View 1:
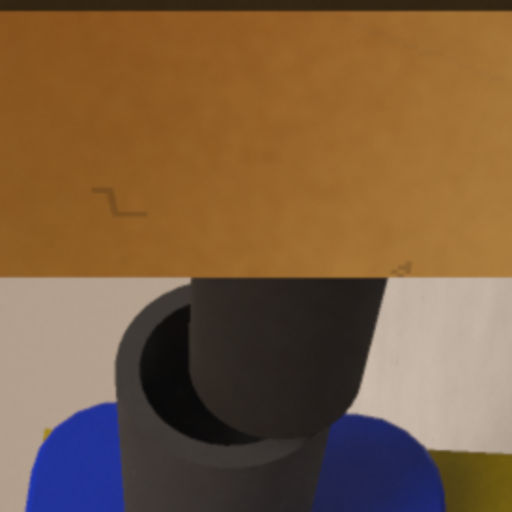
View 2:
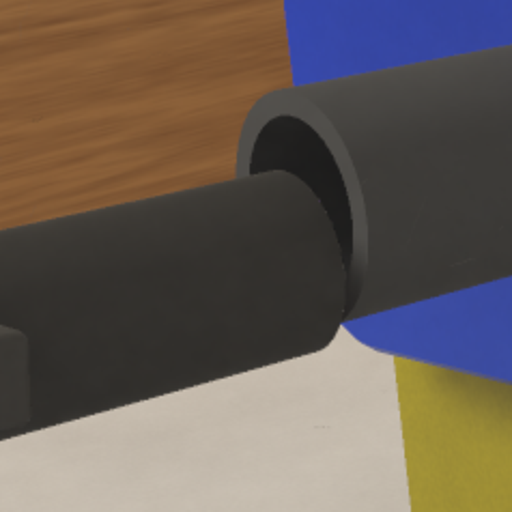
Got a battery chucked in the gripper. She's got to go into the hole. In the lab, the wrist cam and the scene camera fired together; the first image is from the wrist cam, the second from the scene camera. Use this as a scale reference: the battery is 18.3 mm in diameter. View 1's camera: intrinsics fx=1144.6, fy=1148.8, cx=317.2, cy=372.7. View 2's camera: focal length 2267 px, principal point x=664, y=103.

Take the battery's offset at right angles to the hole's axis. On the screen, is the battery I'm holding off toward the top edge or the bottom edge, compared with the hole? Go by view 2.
bottom
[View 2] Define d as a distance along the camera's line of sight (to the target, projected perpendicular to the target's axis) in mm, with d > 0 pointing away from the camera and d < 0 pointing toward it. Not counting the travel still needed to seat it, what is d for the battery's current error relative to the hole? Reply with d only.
1
